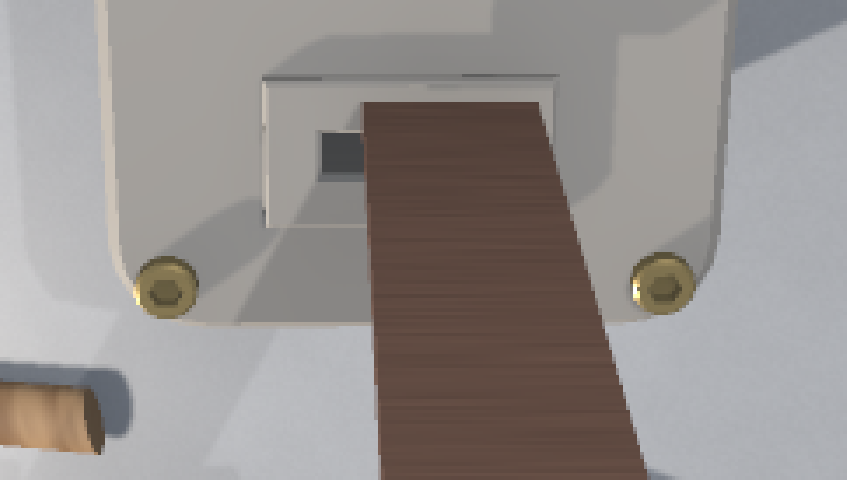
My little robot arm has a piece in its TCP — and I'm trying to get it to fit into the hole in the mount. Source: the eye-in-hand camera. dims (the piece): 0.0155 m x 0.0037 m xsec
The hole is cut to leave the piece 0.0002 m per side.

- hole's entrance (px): (409, 155)
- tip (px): (450, 120)
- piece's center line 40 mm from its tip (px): (492, 372)
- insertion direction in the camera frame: [-0.01, -0.32, 0.95]
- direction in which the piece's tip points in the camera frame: [-0.01, -0.32, 0.95]
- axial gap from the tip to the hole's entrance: 1.2 mm
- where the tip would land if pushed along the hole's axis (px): (449, 114)

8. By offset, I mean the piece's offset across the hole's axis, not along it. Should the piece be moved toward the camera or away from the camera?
away from the camera

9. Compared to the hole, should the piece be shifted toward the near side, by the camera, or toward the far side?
Toward the far side, 3.5 mm.

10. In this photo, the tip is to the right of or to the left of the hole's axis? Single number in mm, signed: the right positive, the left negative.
4.0
